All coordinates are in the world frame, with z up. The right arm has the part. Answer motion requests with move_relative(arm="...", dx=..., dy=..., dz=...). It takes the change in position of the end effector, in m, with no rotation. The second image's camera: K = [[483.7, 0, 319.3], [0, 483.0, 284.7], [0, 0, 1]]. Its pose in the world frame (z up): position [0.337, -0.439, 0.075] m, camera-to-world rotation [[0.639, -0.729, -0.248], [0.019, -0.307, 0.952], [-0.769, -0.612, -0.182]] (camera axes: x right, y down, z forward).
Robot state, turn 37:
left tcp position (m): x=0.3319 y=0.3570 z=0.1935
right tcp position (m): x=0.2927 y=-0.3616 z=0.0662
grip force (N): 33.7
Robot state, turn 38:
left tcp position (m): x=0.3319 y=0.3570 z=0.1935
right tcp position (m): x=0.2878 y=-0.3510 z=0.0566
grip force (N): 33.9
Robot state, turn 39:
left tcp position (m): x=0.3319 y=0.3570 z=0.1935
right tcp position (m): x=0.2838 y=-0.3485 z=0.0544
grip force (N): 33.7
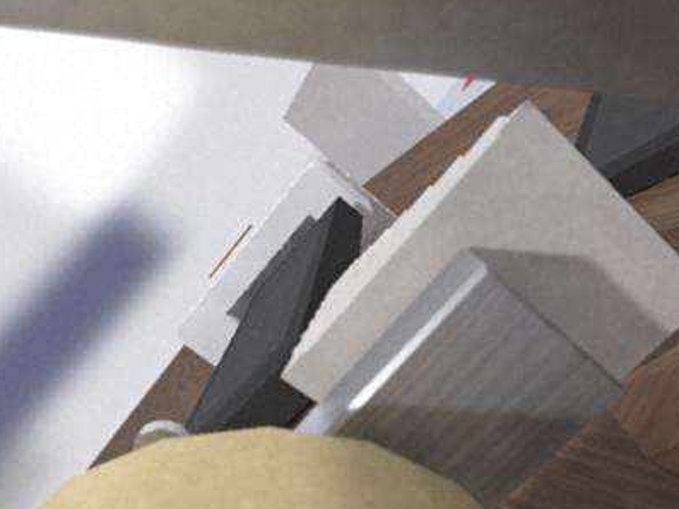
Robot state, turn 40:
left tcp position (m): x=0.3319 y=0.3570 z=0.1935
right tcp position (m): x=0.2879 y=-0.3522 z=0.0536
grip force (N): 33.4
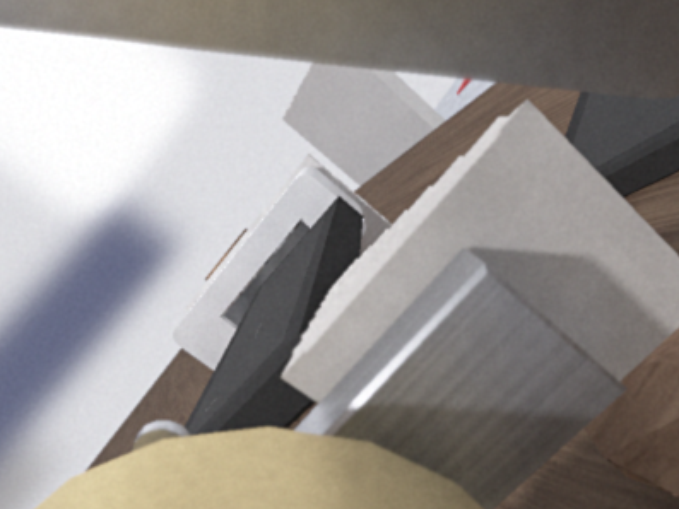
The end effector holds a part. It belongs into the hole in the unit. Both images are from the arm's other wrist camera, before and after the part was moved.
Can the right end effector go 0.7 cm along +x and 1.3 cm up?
move_relative(arm="right", dx=0.0070, dy=0.0000, dz=0.0130)
